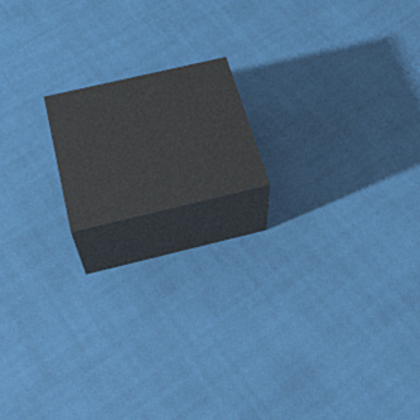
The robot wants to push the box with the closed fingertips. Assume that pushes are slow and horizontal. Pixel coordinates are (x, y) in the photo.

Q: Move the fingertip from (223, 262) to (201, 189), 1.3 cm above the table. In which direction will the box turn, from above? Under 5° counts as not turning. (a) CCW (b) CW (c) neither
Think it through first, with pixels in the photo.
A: In the photo, it goes mostly up.
The center of mass is at (156, 164). Projected to the push's height, it's at (158, 176).
The push's line passes right of the center of mass.
Pushing up, right of the center of mass, turns it counterclockwise.
Answer: a
